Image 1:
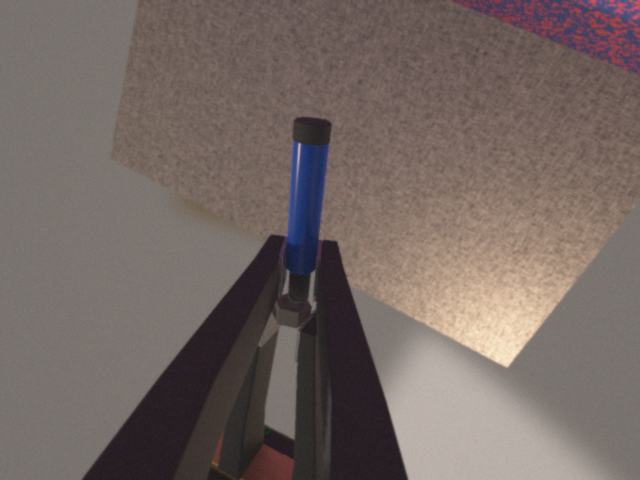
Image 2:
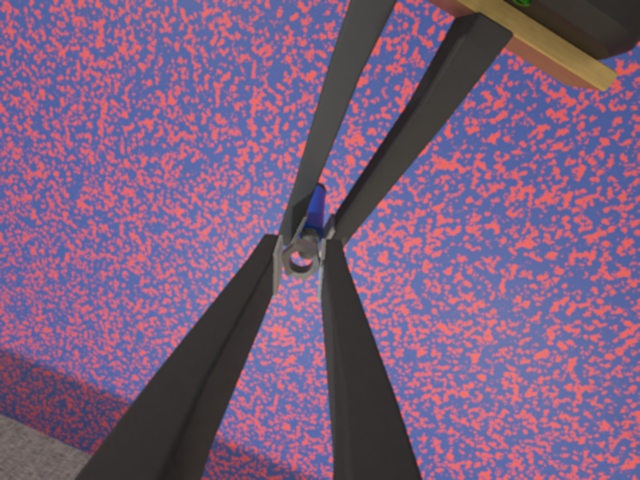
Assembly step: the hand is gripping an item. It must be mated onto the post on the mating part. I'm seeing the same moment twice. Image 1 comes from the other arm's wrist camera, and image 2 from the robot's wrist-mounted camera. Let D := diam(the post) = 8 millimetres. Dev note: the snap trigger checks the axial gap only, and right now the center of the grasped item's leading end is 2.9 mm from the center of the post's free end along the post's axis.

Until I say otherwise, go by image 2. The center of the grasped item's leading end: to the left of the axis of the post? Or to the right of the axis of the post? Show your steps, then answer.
Leading end at [302, 255], post at [307, 251]
Gap along the axis ≈ 2.9 mm
Pushed straight on, it lands at [302, 251]
Its miss has a component of 4.9 px left
Scale that way ≈ 2.61 px/mm
Offset = 4.9 / 2.61 = 1.9 mm
Answer: left
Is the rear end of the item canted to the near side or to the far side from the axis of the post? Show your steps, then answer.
If it were straight, the item would be seen about 32° from end-on
It's seen about 23° from end-on
Its rear end leans 32 - 23 = 9° to the near side, so its leading end points to the far side
Answer: near side
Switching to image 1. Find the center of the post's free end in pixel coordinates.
[298, 297]
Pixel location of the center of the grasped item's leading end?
[293, 301]
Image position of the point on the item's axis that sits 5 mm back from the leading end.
[291, 313]
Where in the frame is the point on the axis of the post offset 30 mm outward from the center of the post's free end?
[293, 356]
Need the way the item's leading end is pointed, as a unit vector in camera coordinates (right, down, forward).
[0.16, -0.93, -0.34]
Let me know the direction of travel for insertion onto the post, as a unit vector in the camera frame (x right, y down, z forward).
[0.10, -0.88, -0.46]
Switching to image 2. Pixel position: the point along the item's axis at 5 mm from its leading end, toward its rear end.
[301, 260]
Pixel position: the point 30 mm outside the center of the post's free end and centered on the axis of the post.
[300, 301]
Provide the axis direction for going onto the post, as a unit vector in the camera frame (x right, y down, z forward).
[0.04, -0.49, 0.87]
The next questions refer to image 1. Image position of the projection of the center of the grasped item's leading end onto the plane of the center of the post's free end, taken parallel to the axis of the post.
[293, 295]
